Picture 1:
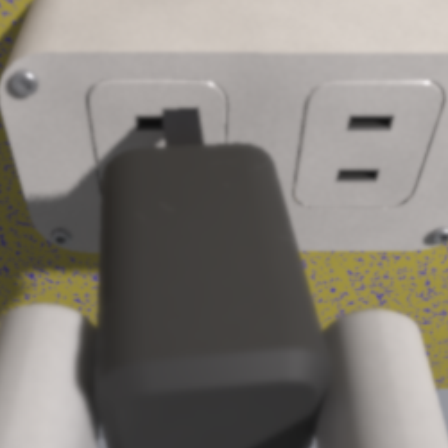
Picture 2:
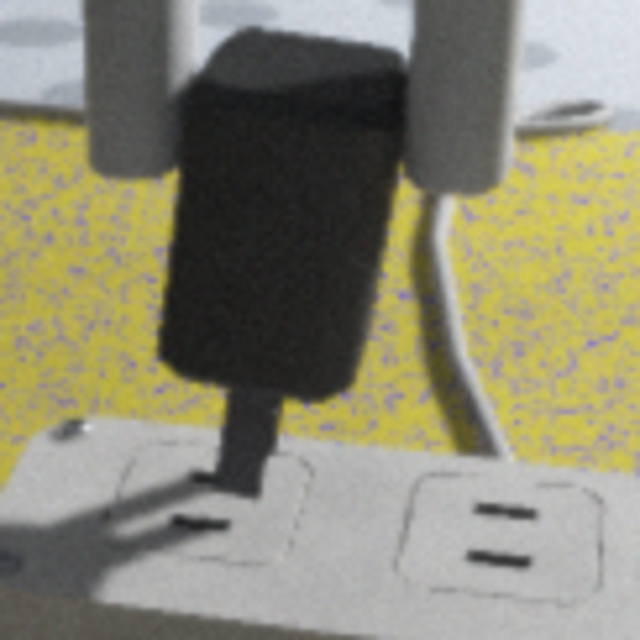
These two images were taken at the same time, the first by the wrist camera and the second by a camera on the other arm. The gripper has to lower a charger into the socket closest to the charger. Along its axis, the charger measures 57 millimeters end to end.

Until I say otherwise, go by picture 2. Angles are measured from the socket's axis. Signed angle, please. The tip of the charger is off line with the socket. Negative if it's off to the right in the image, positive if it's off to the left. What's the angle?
5°

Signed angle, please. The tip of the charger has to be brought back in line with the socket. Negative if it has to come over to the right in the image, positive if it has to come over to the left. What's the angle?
-5°

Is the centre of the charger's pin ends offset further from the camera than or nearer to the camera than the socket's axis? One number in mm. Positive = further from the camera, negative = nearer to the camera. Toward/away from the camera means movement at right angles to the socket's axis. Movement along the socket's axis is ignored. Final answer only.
3.7

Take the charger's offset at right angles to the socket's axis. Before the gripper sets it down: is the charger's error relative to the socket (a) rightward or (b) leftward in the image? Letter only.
a

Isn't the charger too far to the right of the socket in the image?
Yes

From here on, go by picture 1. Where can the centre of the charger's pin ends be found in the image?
x=181, y=139

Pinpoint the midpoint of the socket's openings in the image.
x=159, y=150

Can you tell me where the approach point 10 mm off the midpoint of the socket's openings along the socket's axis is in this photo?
x=157, y=186

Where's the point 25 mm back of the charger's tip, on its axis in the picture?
x=192, y=240

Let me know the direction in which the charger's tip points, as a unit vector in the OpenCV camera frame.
[-0.11, -0.69, 0.71]

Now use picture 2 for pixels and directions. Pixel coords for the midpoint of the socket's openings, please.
x=207, y=500

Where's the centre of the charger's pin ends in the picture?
x=244, y=473

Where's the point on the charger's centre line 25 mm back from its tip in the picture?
x=270, y=304

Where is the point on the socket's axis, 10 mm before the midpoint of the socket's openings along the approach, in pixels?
x=210, y=434

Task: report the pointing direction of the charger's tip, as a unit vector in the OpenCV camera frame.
[-0.05, 0.85, 0.53]

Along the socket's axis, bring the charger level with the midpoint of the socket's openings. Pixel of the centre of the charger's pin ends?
x=243, y=488

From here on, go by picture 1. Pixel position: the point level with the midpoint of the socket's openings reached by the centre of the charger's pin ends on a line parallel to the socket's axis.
x=181, y=131

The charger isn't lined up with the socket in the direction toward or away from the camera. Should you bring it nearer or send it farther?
Farther

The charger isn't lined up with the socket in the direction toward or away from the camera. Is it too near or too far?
Too near
